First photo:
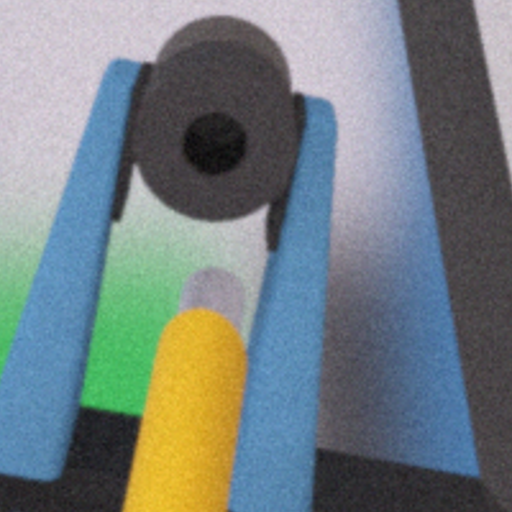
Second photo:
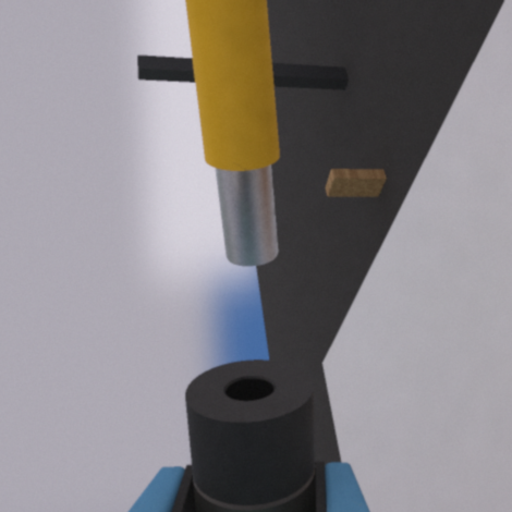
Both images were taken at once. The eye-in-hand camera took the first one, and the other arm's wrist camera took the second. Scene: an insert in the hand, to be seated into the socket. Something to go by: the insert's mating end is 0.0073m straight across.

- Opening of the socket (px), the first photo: [214, 145]
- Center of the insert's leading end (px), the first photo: [214, 292]
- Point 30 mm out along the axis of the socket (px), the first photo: [206, 222]
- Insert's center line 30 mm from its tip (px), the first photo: [186, 451]
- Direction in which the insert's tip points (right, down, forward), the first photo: [0.05, -0.45, 0.89]
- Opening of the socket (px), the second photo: [249, 387]
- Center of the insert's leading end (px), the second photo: [252, 255]
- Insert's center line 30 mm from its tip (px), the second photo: [228, 25]
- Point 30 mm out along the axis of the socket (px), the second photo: [239, 213]
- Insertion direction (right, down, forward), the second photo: [0.02, 0.95, 0.31]
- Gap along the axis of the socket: 26.1 mm
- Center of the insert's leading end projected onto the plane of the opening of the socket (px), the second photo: [260, 418]
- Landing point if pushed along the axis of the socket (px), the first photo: [220, 217]
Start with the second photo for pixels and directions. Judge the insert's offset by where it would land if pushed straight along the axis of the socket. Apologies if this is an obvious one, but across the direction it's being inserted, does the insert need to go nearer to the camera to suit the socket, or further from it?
further
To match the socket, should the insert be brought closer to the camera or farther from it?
Farther
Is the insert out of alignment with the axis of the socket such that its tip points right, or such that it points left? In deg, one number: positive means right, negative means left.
3
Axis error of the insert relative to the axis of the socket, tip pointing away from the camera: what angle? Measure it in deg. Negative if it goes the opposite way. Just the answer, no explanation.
9
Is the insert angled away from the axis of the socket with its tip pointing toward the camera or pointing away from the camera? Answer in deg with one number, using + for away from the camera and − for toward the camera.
9
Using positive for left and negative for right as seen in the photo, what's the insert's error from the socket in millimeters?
-1.5 mm
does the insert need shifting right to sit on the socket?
no
